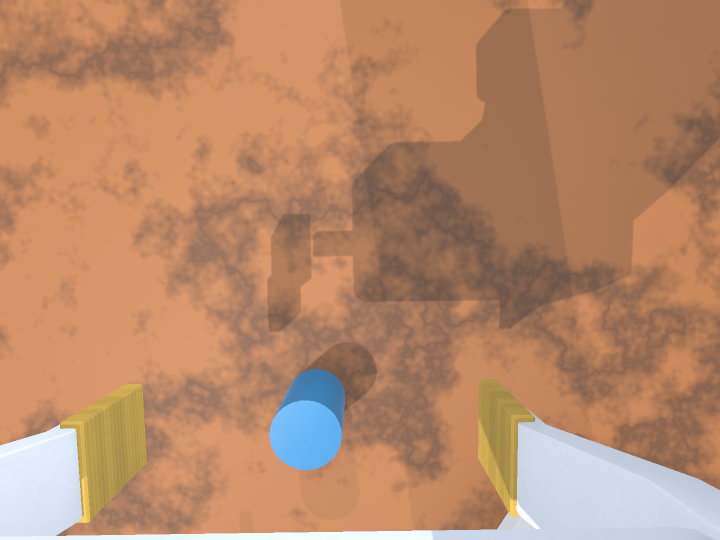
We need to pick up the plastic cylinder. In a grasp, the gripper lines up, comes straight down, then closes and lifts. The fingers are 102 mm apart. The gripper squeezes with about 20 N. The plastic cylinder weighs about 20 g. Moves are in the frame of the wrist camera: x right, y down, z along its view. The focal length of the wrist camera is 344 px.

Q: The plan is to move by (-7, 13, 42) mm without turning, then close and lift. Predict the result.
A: It's held firmly, and lifts cleanly.

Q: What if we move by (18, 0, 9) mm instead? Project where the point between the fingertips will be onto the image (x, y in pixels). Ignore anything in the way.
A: (368, 410)

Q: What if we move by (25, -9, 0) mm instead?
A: (391, 393)

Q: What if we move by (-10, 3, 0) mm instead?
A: (279, 430)

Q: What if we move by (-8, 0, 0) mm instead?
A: (284, 421)
